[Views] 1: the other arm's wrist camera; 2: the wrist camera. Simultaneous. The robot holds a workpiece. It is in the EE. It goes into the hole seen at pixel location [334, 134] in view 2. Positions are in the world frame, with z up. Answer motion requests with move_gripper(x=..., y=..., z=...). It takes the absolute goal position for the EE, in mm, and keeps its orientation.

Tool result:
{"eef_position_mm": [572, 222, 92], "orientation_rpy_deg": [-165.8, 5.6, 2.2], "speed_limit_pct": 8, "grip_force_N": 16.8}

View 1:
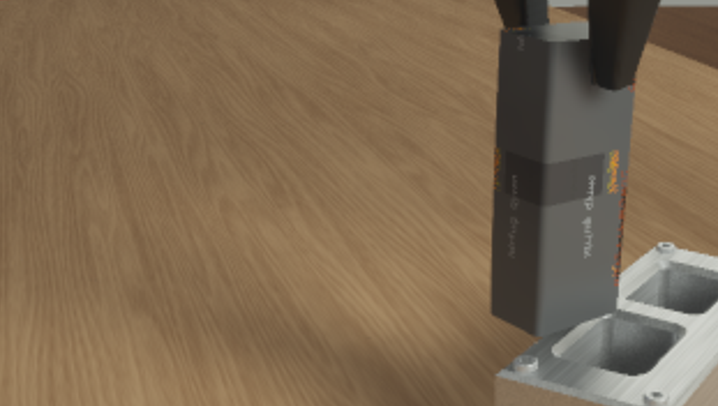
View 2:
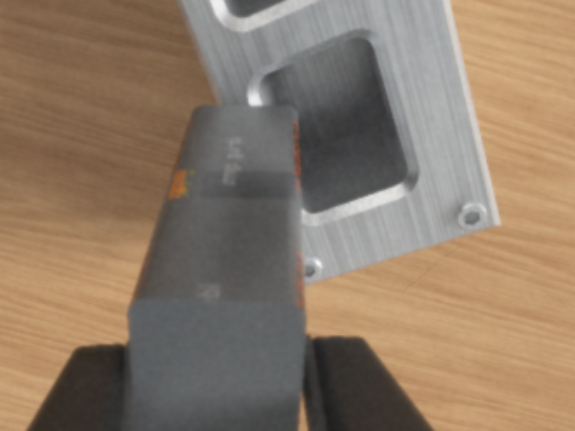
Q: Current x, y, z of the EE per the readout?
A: [572, 222, 92]

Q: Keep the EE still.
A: move_gripper(x=572, y=222, z=92)
